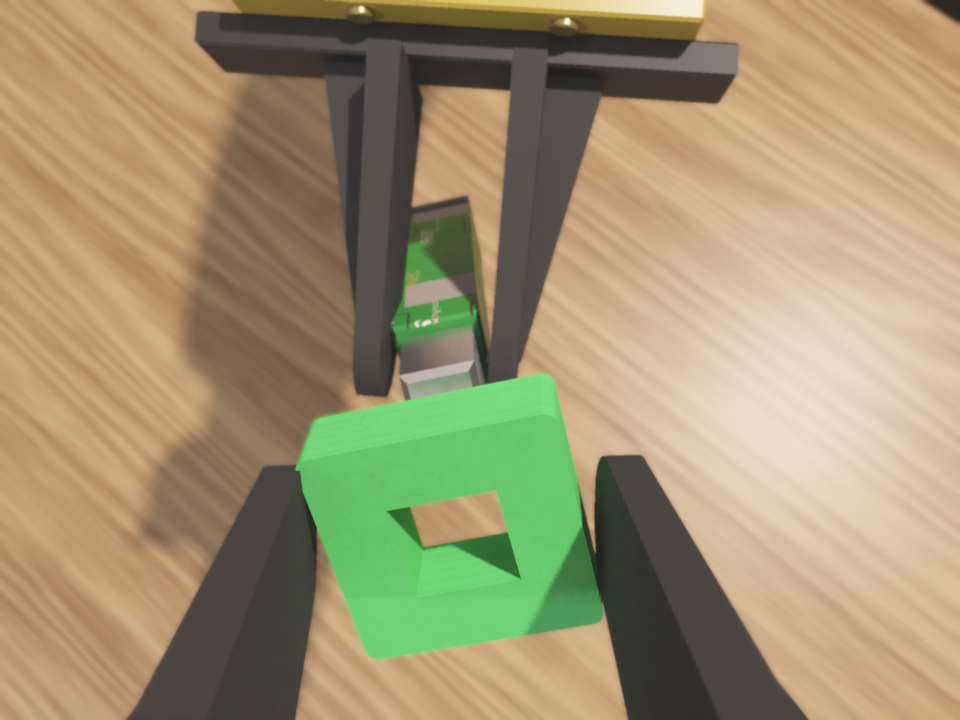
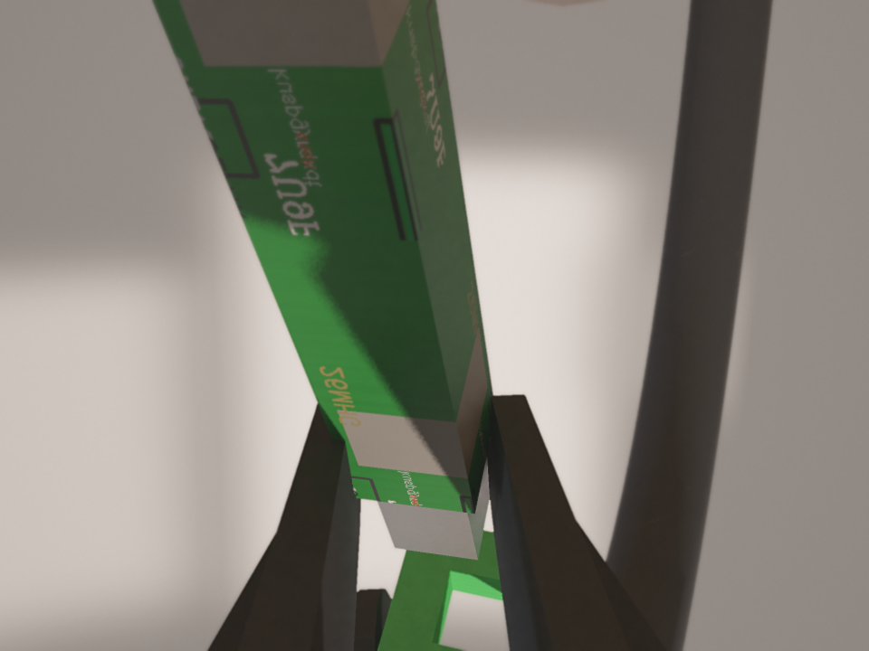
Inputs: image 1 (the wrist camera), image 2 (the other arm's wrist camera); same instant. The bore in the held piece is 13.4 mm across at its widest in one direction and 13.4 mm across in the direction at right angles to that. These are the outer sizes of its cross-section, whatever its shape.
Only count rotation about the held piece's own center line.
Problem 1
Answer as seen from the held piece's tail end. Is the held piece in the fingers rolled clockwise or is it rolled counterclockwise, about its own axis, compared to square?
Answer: Counterclockwise

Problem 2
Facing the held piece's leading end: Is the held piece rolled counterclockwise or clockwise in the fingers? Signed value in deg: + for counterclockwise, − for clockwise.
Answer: -13

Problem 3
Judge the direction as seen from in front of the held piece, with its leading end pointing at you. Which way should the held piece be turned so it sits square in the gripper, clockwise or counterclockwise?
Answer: Counterclockwise

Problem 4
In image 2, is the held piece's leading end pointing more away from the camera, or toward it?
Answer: Toward

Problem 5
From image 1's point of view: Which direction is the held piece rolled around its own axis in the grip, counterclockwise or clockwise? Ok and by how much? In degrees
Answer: 13° counterclockwise
